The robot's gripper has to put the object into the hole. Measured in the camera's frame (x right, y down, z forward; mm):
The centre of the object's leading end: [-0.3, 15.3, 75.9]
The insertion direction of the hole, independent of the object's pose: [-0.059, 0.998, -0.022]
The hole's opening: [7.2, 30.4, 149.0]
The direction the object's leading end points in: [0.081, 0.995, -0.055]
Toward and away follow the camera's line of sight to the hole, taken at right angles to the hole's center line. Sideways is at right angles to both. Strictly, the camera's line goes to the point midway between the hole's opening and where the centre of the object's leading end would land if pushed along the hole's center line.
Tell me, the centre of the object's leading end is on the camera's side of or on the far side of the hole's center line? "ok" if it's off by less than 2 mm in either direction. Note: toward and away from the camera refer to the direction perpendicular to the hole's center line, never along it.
Camera's side

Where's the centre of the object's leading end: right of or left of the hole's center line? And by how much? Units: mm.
Left, 5.3 mm

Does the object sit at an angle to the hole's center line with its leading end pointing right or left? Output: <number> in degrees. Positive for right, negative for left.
8

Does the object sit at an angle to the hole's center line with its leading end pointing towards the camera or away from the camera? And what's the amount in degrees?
Towards, 2°
